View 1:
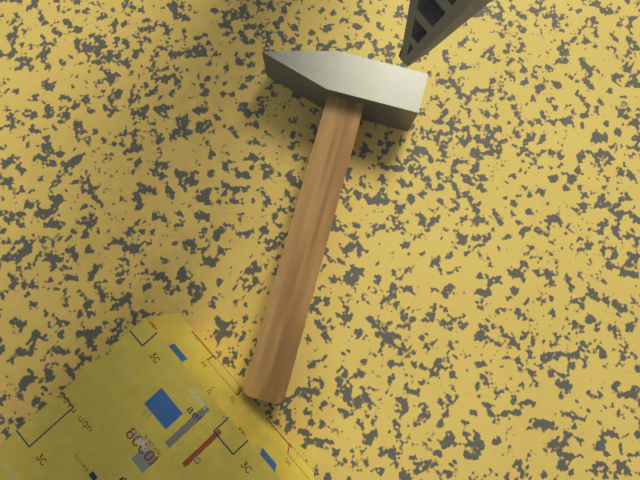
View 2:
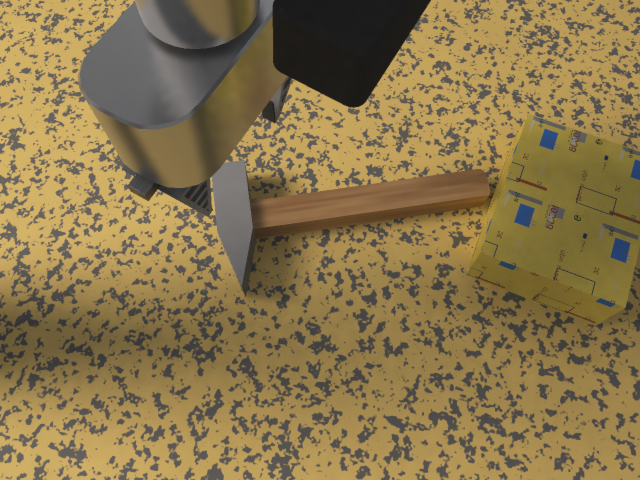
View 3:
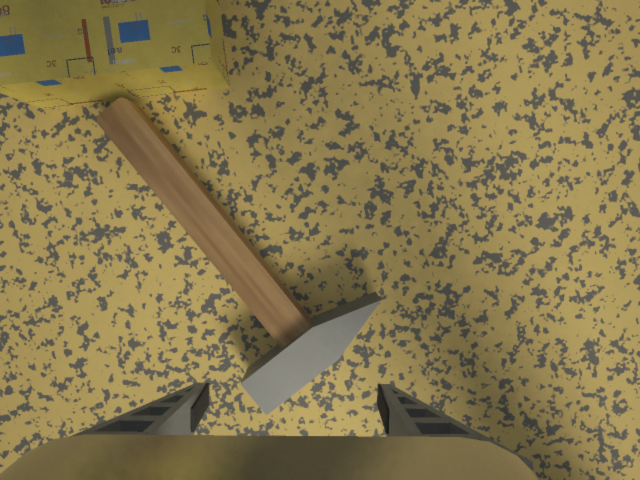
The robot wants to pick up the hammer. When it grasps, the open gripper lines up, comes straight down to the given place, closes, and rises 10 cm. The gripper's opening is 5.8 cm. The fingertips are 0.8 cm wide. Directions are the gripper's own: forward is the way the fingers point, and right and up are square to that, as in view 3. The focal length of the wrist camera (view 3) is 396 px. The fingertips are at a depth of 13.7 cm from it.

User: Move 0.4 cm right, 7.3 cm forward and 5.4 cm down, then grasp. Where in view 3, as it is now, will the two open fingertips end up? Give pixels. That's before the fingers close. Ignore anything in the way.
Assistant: (254, 428) and (362, 429)

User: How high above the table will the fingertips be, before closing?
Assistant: 1.4 cm

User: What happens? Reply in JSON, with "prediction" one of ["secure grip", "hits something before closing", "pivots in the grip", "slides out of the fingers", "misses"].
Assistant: {"prediction": "misses"}

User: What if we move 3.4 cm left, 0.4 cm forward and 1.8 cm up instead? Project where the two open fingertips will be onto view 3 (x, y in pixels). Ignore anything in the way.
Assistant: (116, 338) and (281, 340)

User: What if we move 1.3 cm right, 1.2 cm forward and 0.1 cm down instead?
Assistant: (254, 381) and (407, 382)

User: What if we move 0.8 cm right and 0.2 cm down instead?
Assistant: (231, 398) and (399, 399)

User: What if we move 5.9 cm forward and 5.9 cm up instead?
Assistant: (241, 219) and (361, 220)

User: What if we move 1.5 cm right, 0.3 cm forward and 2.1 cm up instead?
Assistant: (255, 332) and (421, 333)

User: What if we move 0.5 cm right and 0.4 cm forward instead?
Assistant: (228, 388) and (390, 389)

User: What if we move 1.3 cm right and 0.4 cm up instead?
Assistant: (247, 382) and (414, 383)
